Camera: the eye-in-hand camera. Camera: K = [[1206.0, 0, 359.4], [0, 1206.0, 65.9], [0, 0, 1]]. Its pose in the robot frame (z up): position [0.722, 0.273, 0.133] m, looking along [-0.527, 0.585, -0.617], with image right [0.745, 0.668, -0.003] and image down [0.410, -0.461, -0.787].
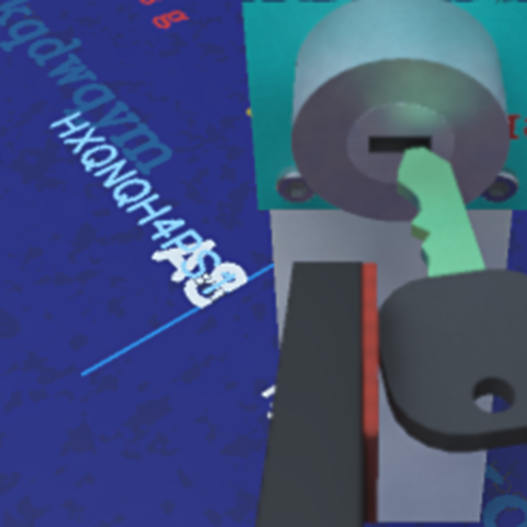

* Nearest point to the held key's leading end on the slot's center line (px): x=400, y=158
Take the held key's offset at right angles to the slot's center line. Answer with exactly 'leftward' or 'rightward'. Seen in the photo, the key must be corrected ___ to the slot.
leftward
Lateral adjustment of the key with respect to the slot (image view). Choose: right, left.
Left
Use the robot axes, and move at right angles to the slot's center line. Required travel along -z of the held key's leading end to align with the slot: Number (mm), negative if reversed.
0.6
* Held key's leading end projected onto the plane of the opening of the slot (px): x=414, y=140
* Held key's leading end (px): x=414, y=154
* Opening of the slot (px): x=400, y=144
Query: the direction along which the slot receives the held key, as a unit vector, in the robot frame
[-0.67, 0.74, 0.00]
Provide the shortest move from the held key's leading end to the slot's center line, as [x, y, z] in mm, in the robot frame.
[-1.2, -1.1, -0.6]
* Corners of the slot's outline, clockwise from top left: x=368, y=136, x=432, y=136, x=431, y=152, x=368, y=152
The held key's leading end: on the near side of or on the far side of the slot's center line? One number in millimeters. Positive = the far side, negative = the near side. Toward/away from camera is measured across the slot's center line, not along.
-0.5
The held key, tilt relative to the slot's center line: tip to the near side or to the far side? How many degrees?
Near side, 1°
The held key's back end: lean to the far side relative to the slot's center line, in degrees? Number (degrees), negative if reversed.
1
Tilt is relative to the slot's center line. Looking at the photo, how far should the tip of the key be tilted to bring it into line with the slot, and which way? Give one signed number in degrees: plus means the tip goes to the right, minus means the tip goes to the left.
10°
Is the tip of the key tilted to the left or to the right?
The tip is tilted to the left.
